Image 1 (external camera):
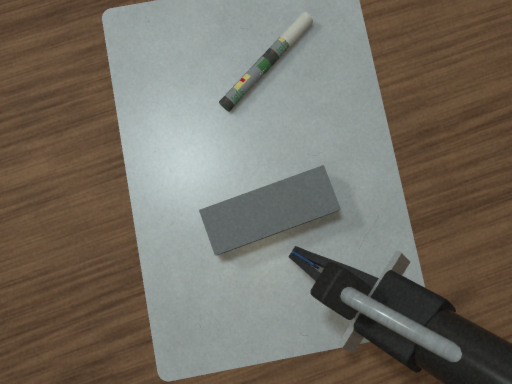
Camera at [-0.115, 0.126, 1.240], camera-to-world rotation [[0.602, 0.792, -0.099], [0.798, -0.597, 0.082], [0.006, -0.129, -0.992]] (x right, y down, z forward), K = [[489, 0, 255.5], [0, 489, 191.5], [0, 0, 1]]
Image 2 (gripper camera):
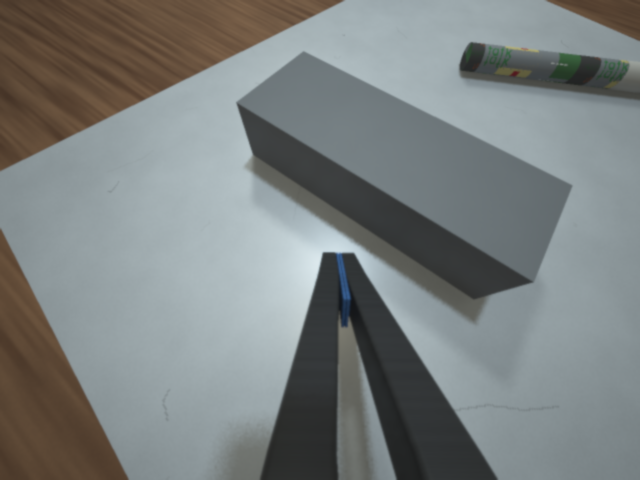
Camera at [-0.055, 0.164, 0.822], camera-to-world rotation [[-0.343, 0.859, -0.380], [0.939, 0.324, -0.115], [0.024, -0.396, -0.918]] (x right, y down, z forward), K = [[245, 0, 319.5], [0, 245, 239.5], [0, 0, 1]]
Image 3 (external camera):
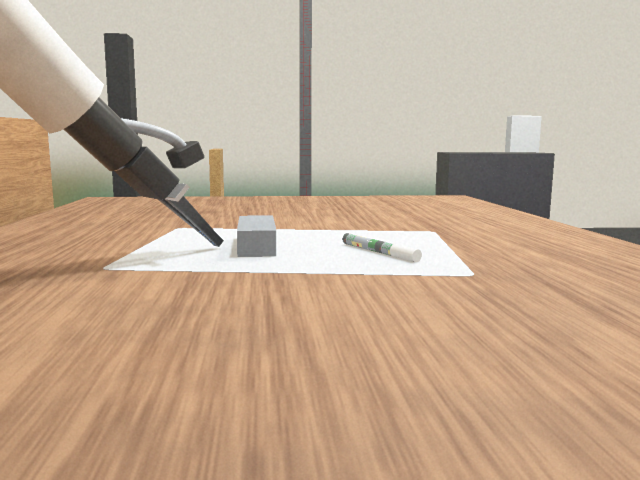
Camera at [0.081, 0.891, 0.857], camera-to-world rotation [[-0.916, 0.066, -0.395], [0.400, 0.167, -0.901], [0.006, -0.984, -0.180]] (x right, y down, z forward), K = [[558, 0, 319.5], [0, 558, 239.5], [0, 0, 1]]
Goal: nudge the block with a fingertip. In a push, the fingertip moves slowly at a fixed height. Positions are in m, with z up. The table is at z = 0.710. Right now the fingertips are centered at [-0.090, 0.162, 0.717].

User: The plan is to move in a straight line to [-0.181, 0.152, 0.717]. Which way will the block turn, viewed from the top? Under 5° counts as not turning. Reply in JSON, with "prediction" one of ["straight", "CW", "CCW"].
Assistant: {"prediction": "CW"}

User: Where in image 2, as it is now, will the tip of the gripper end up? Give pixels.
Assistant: [370, 119]

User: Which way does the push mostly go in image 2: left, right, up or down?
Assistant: up

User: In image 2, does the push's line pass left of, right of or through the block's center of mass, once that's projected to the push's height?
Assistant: Left of it
